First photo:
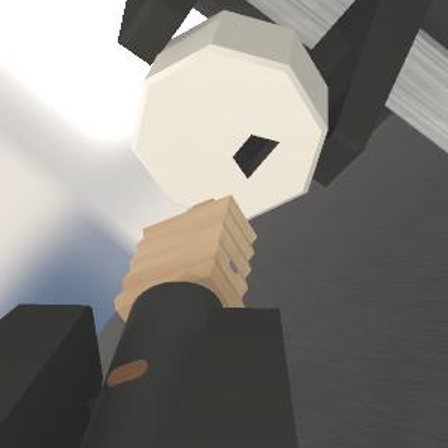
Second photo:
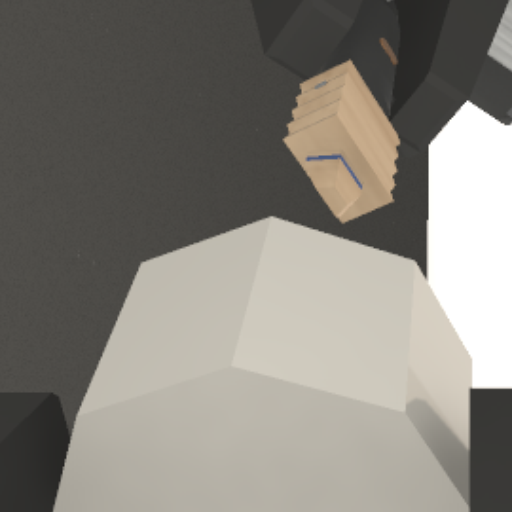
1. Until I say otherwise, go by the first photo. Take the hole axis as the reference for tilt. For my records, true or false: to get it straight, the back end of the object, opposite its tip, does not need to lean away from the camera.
True

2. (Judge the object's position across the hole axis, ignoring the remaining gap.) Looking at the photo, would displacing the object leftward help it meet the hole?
No

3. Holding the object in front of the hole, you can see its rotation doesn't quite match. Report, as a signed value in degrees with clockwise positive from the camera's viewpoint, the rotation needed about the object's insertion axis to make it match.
-27 degrees

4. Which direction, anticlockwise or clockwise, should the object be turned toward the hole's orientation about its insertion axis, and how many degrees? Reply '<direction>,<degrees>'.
anticlockwise,27

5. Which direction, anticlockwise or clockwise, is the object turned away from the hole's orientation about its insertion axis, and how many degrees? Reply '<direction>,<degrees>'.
clockwise,27

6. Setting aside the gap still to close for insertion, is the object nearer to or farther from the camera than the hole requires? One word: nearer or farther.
nearer

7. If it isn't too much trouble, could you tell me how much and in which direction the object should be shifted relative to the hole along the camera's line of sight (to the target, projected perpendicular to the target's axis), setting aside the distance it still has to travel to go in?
2.5 mm away from the camera
